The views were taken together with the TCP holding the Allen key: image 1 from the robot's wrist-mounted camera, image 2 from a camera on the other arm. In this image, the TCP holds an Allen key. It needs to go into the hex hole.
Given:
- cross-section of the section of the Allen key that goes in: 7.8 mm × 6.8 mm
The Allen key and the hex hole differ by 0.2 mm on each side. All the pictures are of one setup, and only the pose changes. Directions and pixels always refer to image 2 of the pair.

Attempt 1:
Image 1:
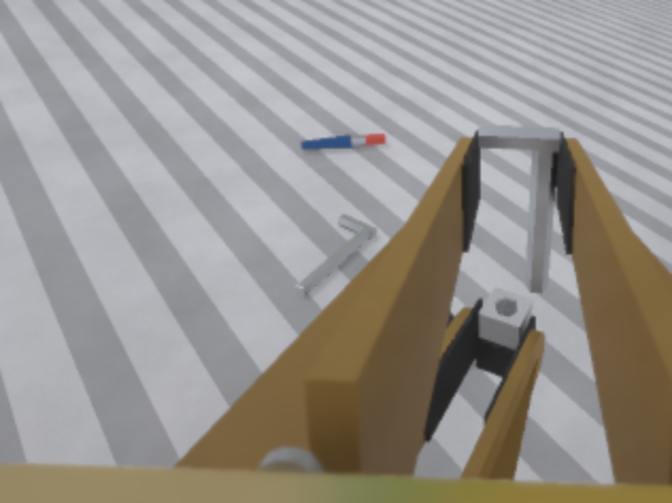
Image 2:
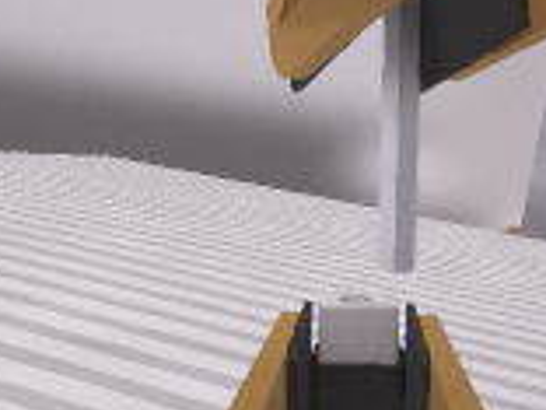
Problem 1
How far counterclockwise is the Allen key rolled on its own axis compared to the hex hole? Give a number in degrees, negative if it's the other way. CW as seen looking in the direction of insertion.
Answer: +19
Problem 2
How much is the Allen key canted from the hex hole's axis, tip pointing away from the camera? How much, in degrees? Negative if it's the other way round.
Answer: 0
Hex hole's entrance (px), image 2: [359, 298]

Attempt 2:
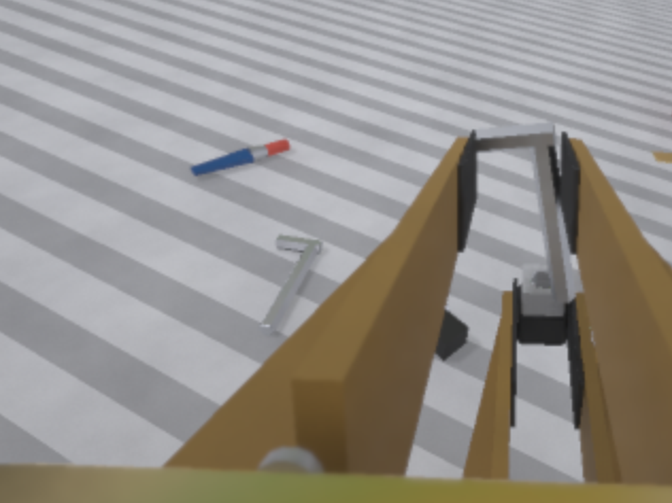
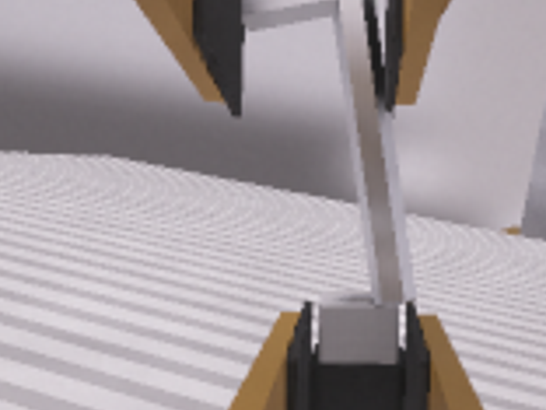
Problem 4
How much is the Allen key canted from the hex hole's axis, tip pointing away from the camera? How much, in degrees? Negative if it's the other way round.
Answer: -12
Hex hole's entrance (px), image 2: [359, 298]

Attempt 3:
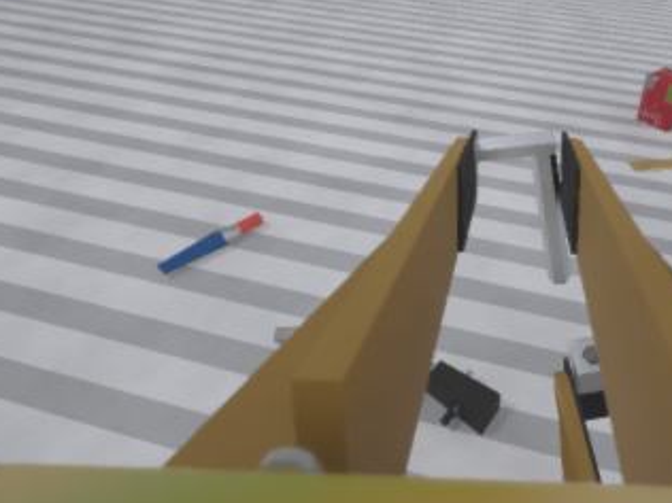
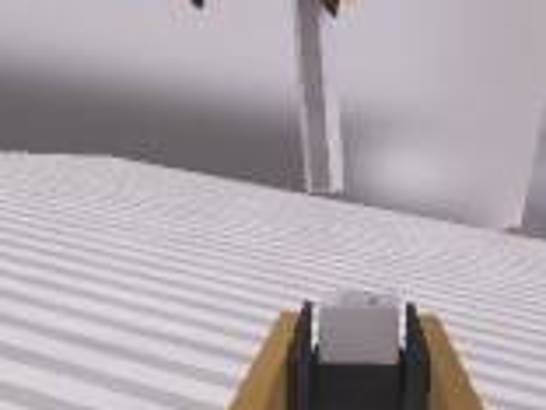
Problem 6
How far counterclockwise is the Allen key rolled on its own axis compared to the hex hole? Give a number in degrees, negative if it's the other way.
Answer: -10
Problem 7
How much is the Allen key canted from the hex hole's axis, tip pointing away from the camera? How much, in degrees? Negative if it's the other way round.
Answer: 0
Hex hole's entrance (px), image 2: [359, 298]
